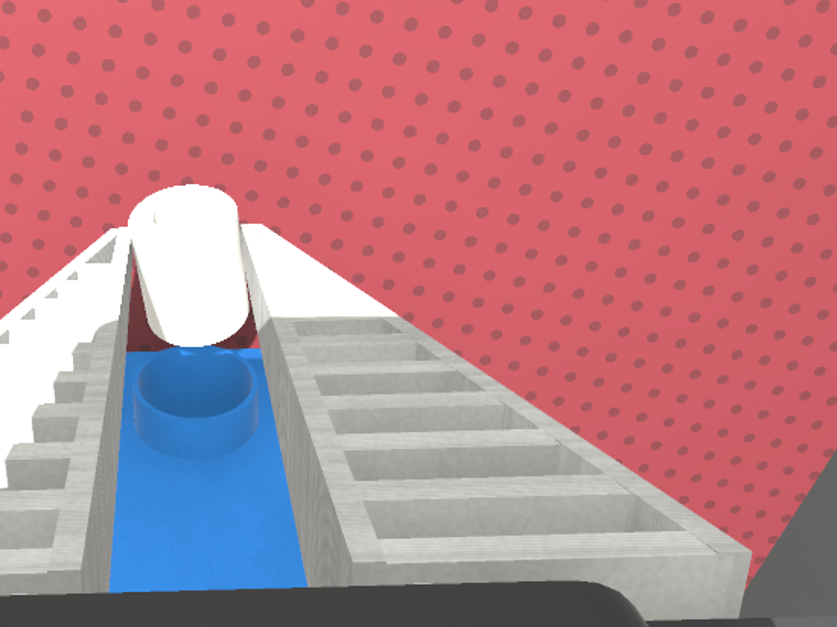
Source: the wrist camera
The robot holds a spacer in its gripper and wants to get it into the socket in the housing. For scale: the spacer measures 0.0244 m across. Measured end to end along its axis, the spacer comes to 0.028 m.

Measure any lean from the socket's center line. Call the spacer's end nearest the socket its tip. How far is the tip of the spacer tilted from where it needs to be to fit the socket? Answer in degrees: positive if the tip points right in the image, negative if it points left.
+6°

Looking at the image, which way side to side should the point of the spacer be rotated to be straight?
Left

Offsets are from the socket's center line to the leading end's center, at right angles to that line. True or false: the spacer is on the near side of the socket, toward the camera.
False

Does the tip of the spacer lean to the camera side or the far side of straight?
It leans to the far side, by 10°.

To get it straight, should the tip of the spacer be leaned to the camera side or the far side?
Lean it 10° to the camera side.

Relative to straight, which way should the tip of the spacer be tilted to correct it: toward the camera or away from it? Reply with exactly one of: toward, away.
toward

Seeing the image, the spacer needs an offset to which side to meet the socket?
The left

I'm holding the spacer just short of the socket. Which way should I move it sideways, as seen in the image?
Left.
